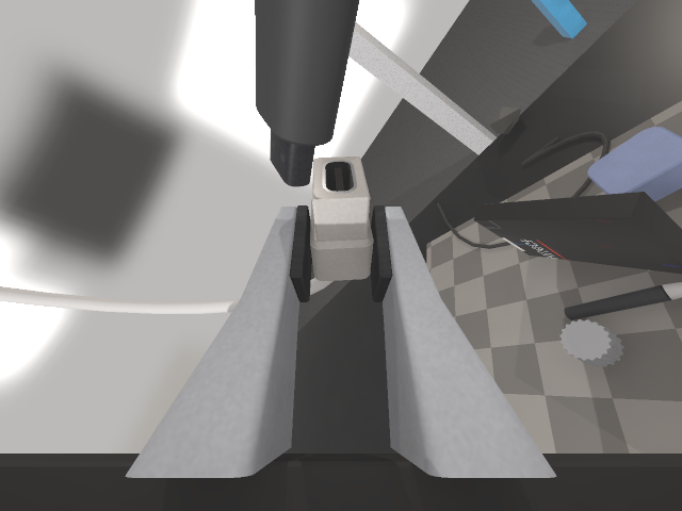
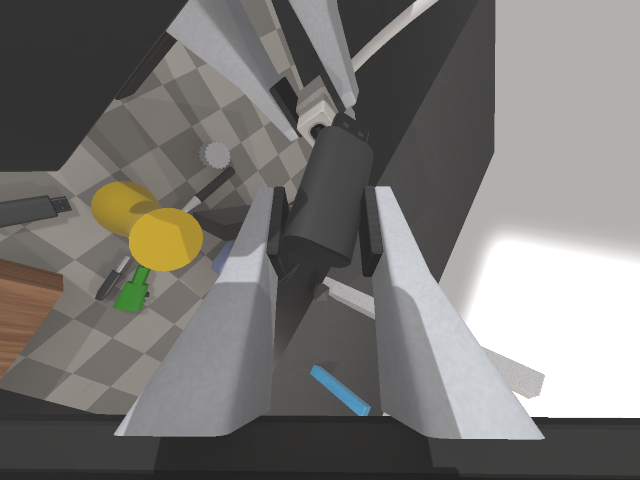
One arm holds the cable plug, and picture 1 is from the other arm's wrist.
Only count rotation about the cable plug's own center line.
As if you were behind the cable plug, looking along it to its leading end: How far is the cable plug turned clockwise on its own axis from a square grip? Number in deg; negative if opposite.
27

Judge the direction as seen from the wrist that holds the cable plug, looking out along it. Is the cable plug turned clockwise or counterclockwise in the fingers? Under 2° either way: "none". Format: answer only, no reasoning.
Clockwise

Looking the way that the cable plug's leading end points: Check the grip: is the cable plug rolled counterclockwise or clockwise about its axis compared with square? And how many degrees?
Clockwise, 27°
